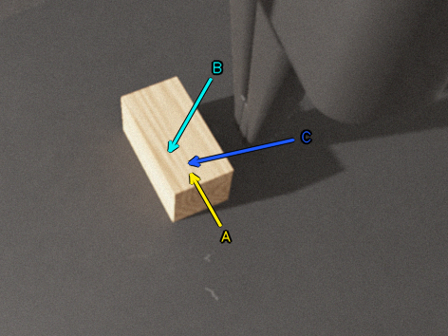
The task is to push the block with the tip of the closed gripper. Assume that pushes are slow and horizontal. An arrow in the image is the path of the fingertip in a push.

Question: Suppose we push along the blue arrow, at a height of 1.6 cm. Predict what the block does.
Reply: It slides, and turns clockwise by about 25° (seen from above).

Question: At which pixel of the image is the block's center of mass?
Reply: [174, 148]

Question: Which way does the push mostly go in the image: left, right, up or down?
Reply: left

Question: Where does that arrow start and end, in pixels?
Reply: From [293, 140] to [190, 162]
